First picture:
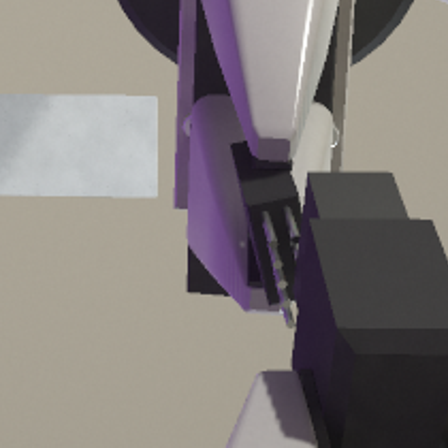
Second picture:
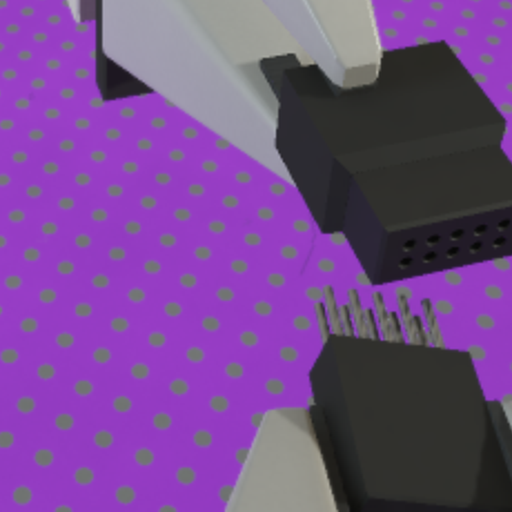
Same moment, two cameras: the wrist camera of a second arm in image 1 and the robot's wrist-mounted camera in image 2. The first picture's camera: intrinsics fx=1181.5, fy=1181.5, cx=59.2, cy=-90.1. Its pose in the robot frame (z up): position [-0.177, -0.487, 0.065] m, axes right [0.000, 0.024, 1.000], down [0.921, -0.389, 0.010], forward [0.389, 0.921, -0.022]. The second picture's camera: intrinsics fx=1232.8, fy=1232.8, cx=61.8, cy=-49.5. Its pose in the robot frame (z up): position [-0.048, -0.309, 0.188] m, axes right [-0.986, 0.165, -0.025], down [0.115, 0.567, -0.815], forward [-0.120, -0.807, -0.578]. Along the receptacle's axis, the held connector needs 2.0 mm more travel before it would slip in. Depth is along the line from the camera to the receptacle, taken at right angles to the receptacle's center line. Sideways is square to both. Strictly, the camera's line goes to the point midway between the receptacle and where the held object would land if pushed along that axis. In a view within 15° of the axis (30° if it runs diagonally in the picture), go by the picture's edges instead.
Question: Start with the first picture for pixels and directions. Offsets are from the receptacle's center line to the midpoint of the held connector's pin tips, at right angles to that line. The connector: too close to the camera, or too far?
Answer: Too far

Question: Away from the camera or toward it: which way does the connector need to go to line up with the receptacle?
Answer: toward

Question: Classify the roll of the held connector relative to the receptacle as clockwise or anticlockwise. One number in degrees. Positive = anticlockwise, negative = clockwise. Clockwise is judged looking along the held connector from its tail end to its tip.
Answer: -14

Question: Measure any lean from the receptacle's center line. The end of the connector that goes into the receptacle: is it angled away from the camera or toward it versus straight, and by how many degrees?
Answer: Toward the camera, 12°

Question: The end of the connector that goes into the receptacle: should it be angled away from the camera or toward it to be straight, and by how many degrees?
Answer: Away from the camera, 12°

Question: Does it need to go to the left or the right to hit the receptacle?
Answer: right

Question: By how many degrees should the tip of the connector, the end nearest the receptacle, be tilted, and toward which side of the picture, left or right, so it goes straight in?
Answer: 3° to the left

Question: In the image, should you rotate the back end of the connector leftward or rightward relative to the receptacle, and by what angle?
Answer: Rightward, 3°

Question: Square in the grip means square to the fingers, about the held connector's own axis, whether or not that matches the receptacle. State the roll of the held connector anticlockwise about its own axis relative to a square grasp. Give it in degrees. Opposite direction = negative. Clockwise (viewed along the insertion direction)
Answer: -14

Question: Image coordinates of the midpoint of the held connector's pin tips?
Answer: [293, 282]

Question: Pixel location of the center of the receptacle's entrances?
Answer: [340, 230]

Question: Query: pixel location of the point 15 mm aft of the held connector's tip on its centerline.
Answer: [272, 214]

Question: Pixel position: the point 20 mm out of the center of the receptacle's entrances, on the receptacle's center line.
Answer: [307, 114]

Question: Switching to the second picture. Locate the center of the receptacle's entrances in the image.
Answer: [455, 243]

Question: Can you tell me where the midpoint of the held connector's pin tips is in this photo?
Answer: [372, 303]

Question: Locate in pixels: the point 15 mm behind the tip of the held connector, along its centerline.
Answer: [409, 441]

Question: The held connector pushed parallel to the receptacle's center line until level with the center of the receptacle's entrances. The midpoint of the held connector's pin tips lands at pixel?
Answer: [363, 287]

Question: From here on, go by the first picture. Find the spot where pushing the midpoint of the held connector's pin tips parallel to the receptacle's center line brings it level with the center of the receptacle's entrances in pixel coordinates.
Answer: [296, 295]

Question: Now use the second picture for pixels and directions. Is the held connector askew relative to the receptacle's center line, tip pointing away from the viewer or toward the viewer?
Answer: Away

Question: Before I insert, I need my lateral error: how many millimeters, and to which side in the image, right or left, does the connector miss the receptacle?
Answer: 10 mm, left

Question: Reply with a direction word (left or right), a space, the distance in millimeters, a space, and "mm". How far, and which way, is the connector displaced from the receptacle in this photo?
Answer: left 10 mm
